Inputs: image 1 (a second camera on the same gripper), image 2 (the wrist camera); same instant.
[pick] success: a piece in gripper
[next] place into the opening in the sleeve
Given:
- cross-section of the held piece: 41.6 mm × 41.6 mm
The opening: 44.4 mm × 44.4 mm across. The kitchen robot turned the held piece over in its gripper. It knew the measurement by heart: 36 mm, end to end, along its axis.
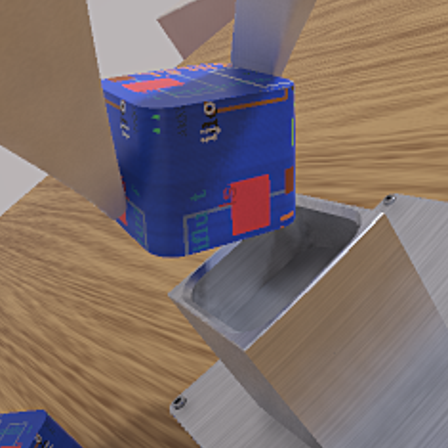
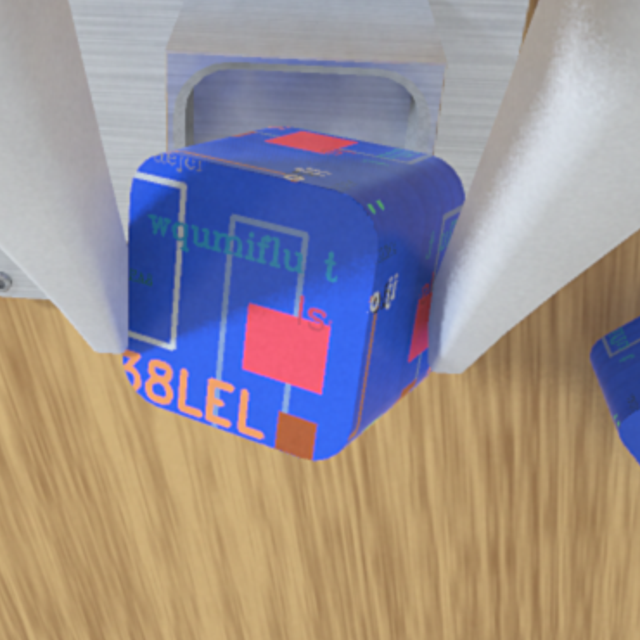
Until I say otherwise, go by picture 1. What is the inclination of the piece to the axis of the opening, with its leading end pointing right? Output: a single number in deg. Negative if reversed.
-30

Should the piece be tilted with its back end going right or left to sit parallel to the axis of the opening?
Left

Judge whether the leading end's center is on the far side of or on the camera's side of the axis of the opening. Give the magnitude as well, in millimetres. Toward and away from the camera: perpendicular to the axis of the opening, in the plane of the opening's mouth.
0.3 mm to the camera's side

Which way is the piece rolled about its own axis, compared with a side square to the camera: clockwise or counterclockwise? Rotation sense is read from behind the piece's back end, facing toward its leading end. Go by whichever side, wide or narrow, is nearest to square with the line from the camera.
Counterclockwise
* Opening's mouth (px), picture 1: (266, 257)
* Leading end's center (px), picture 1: (197, 213)
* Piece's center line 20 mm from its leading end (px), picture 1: (193, 141)
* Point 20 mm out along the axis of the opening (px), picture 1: (229, 204)
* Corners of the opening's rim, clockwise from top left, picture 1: (178, 289), (280, 197), (367, 218), (247, 336)
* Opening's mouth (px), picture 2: (296, 187)
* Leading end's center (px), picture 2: (340, 256)
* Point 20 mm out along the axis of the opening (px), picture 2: (294, 235)
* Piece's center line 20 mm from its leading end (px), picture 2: (286, 283)
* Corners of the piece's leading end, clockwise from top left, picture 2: (250, 118), (473, 162), (430, 396), (230, 334)
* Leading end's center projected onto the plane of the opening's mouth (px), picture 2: (338, 198)
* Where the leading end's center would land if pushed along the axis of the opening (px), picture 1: (242, 275)

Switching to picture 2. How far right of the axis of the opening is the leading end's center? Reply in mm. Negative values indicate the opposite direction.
8.1

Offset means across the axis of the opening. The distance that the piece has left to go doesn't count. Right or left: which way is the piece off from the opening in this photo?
It's off to the right.

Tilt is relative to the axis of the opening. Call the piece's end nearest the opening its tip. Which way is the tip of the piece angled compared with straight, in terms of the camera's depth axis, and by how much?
Away from the camera, 15°

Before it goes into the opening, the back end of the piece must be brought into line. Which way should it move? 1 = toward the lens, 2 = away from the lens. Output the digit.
2
